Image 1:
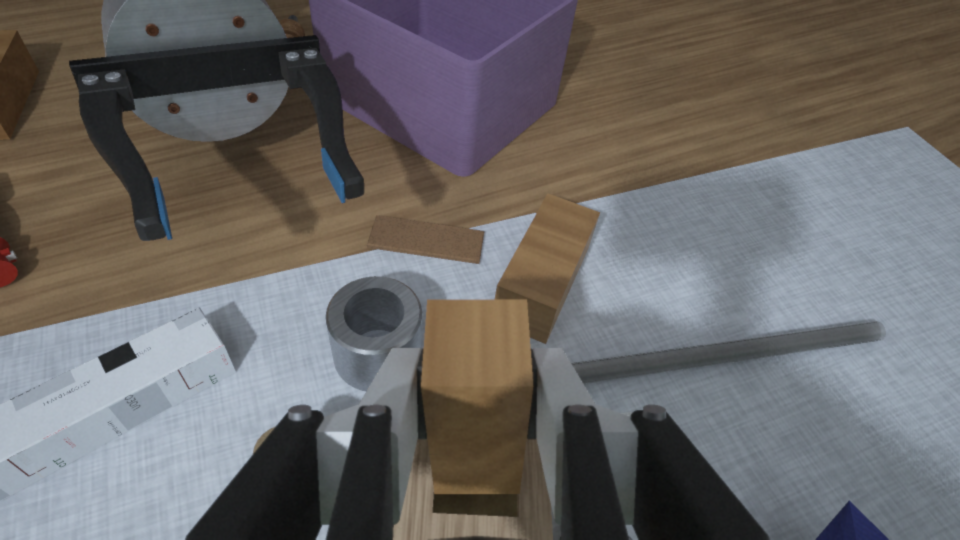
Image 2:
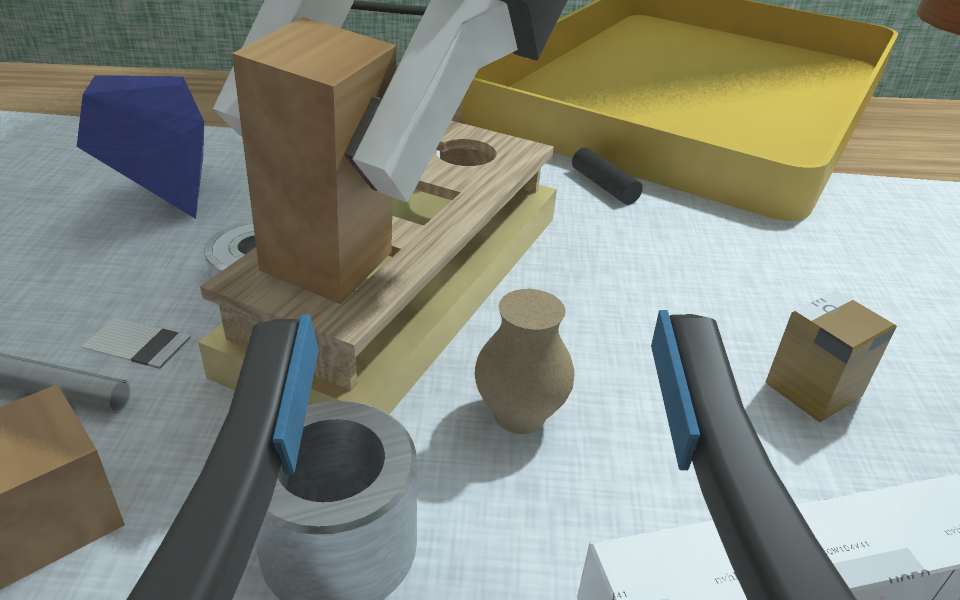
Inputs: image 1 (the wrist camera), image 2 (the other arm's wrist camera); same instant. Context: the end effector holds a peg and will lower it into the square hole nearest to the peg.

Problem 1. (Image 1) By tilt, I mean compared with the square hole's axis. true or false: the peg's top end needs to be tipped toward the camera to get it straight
true
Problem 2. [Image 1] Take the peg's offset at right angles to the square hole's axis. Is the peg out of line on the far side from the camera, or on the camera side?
On the far side from the camera, 5.3 mm.
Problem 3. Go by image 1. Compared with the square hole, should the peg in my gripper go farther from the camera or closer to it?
It should go closer to the camera.
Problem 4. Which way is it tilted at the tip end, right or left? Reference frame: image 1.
right
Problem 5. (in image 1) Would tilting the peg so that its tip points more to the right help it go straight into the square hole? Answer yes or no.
no
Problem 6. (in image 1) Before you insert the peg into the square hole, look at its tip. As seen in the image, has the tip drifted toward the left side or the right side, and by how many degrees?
The right side, 5 degrees
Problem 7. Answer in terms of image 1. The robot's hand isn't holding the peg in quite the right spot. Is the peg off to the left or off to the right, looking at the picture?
It's off to the left.
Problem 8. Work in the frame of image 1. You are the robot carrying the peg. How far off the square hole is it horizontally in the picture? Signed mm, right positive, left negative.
-1.2 mm
